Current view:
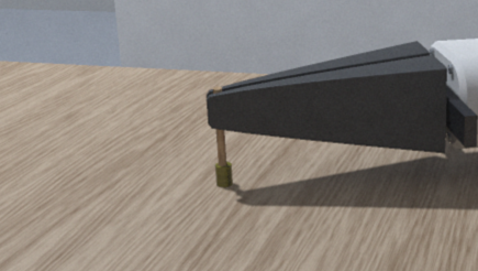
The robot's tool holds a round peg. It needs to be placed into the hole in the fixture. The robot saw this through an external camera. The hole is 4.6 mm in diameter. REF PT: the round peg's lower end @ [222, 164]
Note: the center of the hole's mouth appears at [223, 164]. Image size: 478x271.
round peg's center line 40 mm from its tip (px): [217, 92]
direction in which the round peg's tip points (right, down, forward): [0.01, 0.92, 0.40]
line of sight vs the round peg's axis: 63 deg
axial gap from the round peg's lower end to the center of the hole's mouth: 0.3 mm
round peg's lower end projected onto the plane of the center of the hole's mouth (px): [222, 164]

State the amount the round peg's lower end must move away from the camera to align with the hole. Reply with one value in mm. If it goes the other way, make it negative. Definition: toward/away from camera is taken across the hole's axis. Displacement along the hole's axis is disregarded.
+0.5

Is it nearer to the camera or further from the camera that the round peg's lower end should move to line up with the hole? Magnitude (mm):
further, 0.5 mm
